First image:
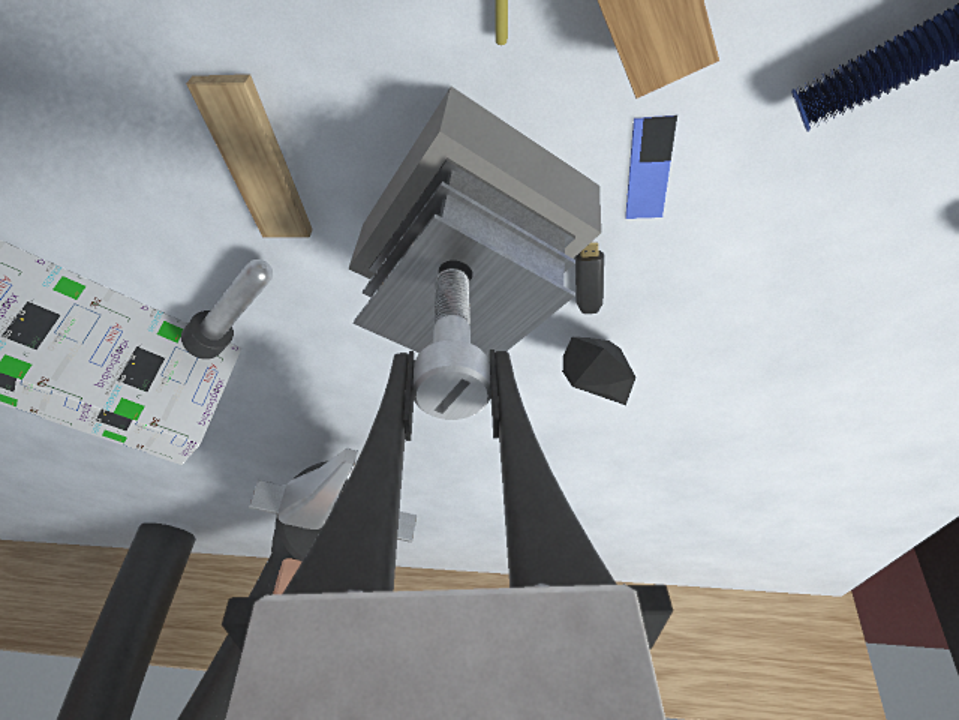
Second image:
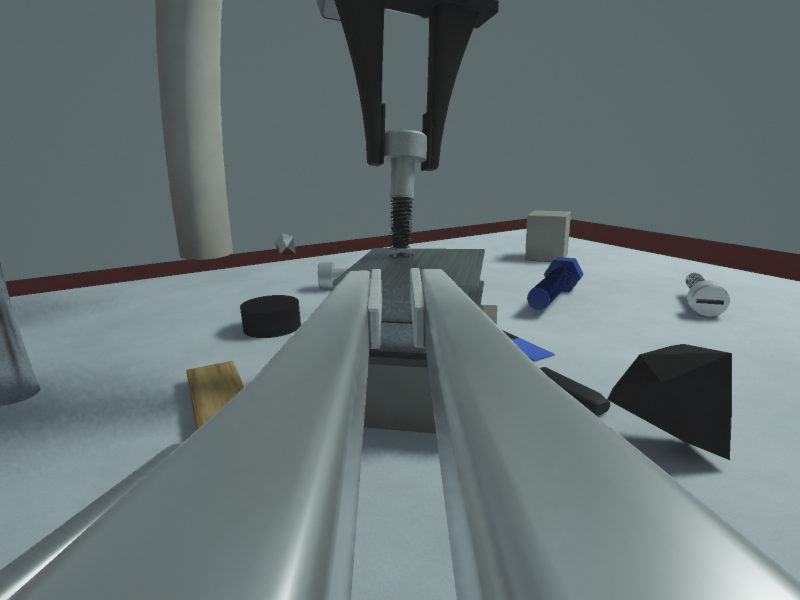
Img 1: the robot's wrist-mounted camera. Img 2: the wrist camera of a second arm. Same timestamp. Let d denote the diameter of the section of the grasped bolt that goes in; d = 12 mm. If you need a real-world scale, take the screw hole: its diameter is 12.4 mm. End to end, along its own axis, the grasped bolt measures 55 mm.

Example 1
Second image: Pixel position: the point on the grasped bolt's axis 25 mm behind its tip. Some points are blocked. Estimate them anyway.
(401,198)
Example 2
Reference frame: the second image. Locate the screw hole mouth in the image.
(401,255)
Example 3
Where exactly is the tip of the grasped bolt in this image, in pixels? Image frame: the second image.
(400,249)
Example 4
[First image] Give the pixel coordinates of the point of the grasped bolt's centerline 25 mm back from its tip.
(452,327)
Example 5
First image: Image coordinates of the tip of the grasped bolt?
(452,281)
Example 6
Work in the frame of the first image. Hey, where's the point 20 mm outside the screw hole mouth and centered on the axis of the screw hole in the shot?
(448,315)
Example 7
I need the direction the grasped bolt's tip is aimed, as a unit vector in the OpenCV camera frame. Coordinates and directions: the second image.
[-0.03, 0.99, 0.10]
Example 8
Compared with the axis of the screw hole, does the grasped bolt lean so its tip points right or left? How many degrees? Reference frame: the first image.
Left, 6 deg
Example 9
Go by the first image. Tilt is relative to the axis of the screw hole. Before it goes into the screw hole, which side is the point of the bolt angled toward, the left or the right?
It's angled toward the left.
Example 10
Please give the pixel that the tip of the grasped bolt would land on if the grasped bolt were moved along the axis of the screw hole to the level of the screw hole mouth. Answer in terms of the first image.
(453,275)
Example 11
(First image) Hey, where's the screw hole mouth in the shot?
(455,273)
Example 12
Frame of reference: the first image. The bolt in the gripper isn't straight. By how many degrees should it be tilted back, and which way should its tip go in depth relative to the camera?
11°, tip toward the camera
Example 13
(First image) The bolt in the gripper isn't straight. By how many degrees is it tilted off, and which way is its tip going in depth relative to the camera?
11°, tip away from the camera
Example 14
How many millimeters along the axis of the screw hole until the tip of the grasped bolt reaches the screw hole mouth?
3.1 mm
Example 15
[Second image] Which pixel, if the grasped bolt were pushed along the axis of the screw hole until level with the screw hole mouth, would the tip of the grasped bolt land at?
(400,255)
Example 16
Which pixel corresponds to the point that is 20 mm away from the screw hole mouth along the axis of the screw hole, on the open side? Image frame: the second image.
(400,215)
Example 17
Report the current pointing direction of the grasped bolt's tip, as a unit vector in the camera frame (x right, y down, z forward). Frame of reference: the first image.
[-0.03, -0.69, 0.72]
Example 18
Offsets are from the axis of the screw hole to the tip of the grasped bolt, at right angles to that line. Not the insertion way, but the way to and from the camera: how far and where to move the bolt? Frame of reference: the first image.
1.4 mm closer to the camera
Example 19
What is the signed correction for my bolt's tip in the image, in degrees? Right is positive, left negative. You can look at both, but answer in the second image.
3°
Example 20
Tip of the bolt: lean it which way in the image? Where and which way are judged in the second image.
Right
